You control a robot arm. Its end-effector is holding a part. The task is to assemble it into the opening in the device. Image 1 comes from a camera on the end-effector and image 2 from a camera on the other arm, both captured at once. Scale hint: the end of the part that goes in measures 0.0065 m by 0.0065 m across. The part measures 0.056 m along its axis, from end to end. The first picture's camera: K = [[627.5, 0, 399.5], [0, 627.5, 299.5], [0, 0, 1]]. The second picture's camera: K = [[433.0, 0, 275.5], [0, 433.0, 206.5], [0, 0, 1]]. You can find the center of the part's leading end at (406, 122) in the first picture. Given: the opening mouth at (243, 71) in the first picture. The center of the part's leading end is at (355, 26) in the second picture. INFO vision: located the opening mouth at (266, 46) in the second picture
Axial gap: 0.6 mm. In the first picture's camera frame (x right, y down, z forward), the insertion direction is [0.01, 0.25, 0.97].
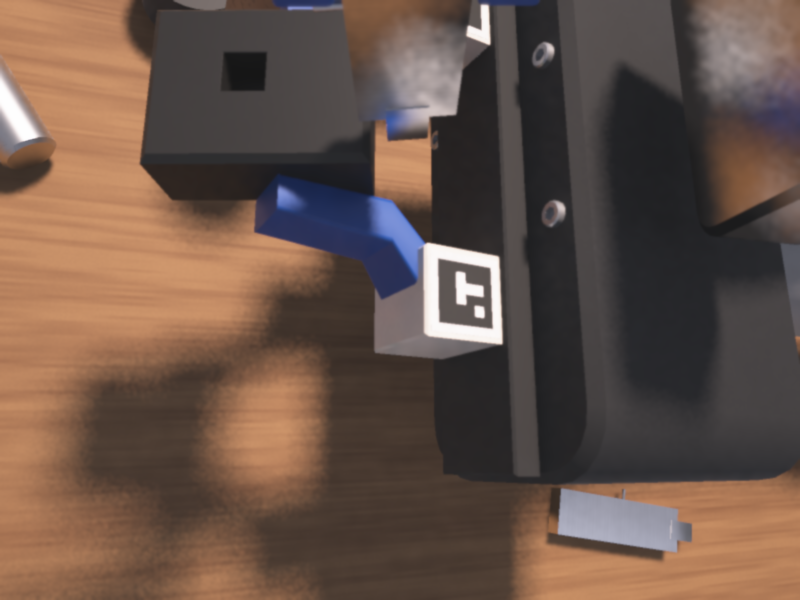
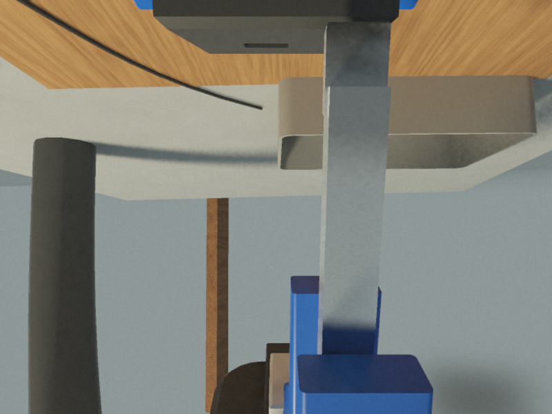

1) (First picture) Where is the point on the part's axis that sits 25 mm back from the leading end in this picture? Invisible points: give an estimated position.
(405, 17)

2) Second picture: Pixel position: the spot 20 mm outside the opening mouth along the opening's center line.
(267, 163)

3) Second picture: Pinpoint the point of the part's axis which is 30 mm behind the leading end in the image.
(344, 281)

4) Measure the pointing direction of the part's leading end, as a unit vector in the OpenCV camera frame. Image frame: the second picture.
[0.00, -0.97, -0.26]

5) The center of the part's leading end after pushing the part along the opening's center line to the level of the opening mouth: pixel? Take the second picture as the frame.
(355, 19)

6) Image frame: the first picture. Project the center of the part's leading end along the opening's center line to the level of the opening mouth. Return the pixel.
(406, 125)

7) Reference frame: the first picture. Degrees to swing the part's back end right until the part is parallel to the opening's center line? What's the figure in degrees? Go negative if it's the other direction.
0.0

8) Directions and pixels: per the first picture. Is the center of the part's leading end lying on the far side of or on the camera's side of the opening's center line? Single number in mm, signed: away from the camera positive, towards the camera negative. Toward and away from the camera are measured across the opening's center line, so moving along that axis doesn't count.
-16.1

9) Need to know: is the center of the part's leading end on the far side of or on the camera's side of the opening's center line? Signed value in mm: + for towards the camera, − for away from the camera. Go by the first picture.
16.1

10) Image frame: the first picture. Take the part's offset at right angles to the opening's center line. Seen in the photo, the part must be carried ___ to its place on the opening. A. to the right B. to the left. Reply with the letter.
B

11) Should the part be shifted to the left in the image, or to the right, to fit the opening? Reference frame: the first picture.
It should be shifted to the left.

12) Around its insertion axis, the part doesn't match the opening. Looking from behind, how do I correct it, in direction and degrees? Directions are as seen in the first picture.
Clockwise by 4.2°

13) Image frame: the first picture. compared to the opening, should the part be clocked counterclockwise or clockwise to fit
clockwise

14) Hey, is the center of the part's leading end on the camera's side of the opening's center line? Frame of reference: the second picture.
Yes

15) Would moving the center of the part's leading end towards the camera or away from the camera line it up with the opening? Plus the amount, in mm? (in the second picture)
Away, 26.6 mm

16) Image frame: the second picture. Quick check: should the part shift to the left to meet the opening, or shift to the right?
It should shift to the left.
